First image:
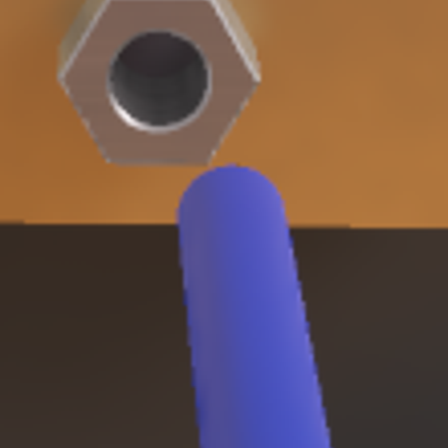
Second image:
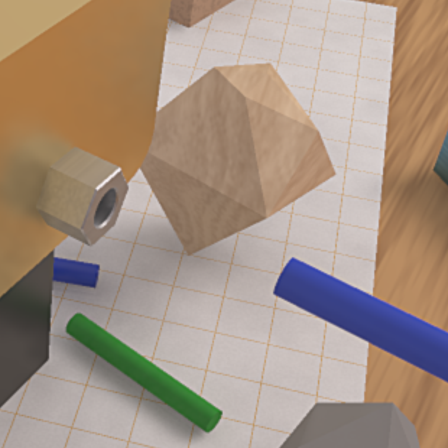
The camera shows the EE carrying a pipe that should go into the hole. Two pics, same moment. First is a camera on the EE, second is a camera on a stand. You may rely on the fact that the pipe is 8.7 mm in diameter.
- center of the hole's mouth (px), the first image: (159, 80)
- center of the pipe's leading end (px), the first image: (231, 216)
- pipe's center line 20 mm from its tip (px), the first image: (244, 304)
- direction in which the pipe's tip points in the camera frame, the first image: [-0.04, -0.40, 0.92]
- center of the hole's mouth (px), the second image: (106, 208)
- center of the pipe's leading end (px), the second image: (283, 276)
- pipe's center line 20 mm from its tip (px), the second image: (374, 320)
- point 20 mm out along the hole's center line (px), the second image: (185, 246)
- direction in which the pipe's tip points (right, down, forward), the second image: [-0.82, -0.45, 0.36]
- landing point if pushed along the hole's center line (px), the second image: (119, 197)
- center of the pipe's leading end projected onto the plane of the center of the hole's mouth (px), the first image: (215, 85)

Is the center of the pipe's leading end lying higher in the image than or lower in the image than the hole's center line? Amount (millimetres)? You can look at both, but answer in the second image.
3.2 mm higher

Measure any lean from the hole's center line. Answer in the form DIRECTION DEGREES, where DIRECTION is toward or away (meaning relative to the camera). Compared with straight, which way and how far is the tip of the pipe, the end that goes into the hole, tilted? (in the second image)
toward 2

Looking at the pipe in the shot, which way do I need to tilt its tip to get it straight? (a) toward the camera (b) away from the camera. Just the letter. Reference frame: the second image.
b

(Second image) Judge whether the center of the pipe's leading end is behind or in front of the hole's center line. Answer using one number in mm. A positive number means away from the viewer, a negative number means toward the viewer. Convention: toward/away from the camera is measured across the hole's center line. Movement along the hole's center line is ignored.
4.1
